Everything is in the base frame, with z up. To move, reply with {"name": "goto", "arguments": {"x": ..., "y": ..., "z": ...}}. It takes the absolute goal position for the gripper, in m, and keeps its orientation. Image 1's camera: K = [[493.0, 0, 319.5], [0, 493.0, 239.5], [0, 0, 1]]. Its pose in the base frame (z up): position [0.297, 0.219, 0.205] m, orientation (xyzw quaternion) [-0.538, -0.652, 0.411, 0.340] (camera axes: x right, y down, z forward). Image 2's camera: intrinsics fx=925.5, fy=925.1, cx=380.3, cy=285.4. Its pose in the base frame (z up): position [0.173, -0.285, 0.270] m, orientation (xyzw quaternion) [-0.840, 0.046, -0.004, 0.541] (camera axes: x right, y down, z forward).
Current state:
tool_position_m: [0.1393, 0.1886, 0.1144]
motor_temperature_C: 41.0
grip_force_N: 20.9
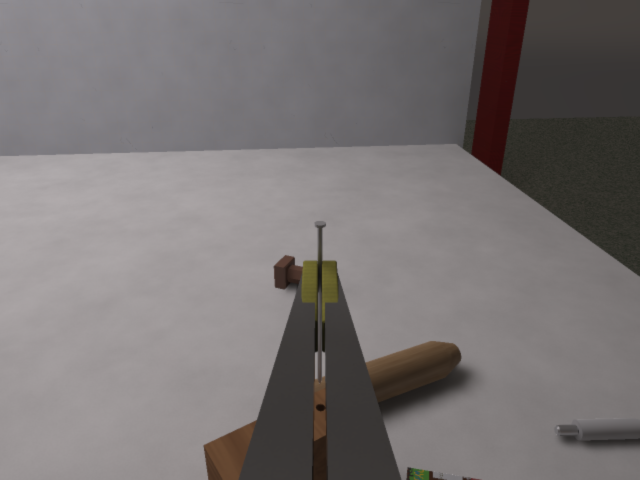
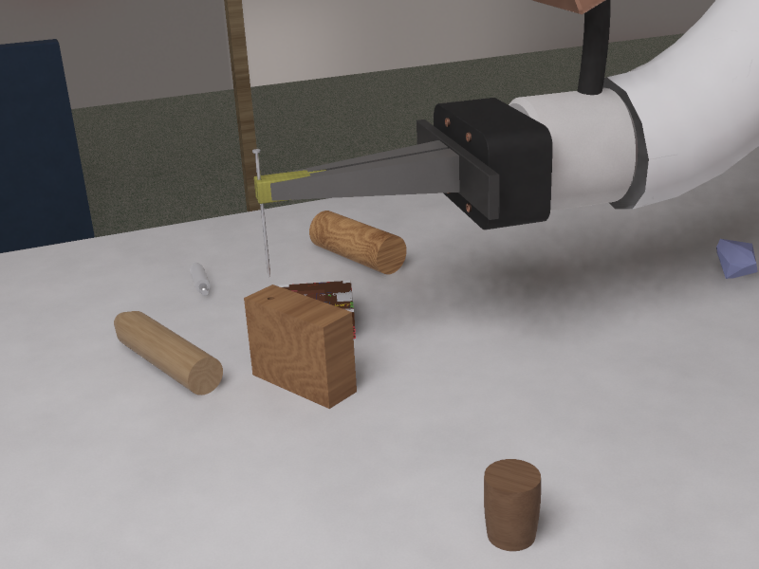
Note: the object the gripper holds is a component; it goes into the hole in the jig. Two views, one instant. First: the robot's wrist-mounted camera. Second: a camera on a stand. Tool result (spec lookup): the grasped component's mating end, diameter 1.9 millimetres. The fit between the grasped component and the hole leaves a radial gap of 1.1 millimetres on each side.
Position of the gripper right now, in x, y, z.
[0.1393, 0.1886, 0.1144]
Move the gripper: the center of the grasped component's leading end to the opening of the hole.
{"name": "goto", "arguments": {"x": 0.1390, "y": 0.1890, "z": 0.1013}}
